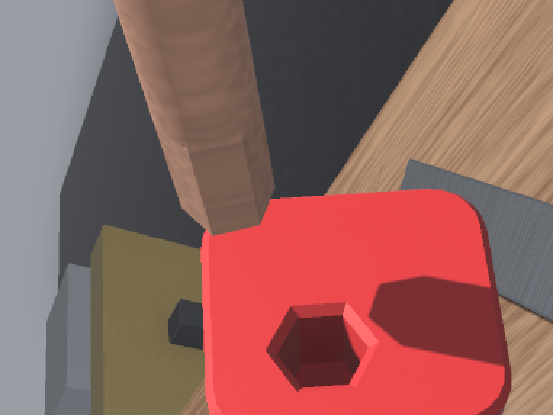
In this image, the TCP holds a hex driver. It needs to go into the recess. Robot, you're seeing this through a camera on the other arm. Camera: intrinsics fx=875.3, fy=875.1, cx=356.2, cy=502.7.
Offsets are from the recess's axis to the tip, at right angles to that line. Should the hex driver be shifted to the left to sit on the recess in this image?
No
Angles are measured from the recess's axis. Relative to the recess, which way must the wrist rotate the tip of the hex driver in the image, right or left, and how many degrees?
Left, 2 degrees
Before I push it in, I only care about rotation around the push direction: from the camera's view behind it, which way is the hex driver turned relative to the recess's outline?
Counterclockwise
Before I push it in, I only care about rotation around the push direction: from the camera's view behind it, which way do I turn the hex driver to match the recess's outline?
Clockwise
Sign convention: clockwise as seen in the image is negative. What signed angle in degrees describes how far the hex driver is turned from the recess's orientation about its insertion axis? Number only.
9
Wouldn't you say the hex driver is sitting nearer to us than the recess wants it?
No
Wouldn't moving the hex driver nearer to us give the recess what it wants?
Yes
